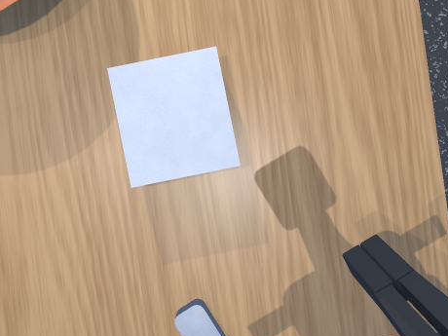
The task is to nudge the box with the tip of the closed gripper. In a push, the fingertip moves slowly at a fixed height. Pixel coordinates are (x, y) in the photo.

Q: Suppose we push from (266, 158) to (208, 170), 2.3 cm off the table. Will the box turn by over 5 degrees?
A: Yes

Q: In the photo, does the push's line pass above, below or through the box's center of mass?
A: Below it

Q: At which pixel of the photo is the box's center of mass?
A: (176, 119)
